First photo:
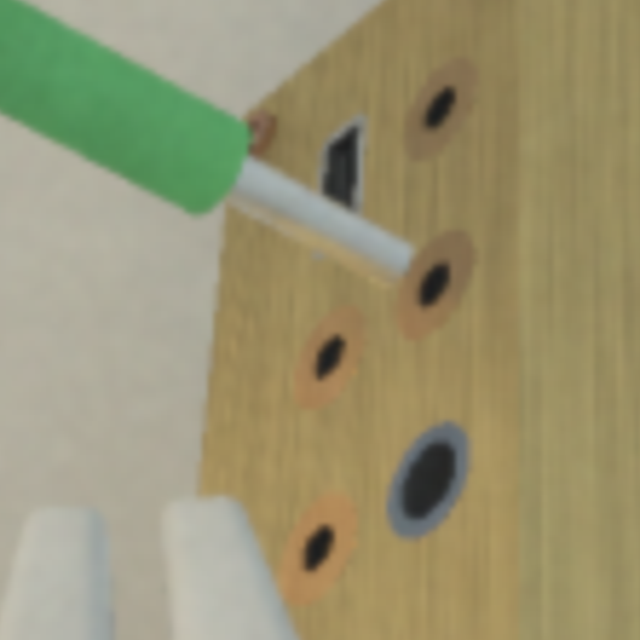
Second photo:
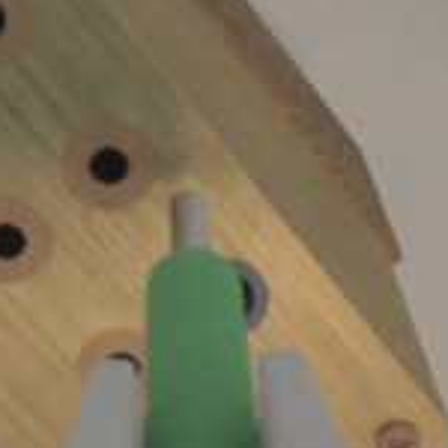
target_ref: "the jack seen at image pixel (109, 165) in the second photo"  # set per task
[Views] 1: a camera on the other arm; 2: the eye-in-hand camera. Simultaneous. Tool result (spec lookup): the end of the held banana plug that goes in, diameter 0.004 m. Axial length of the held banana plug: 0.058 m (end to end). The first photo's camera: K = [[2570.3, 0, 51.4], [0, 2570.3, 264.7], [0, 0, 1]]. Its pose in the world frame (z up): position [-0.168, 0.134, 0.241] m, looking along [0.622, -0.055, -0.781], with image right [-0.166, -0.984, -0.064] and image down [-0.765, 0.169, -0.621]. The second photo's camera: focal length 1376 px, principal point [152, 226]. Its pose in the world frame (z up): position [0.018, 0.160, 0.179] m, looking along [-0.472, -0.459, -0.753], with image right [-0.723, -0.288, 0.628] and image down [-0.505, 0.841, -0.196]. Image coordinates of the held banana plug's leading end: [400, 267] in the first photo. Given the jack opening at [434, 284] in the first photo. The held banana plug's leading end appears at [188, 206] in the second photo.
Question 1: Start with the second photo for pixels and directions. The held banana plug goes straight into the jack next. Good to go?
Not yet. Move the held banana plug 8 mm to the left and 1 mm nearer to the camera. Then slide it straight in.
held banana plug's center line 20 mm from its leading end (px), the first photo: [196, 156]
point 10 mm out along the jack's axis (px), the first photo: [339, 233]
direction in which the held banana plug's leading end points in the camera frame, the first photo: [0.83, 0.42, 0.38]
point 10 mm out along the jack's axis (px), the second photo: [106, 204]
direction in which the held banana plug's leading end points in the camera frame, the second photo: [0.00, -0.41, 0.91]
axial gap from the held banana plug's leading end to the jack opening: 8 mm
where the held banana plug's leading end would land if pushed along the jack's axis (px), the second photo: [186, 175]
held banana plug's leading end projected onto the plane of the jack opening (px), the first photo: [478, 308]
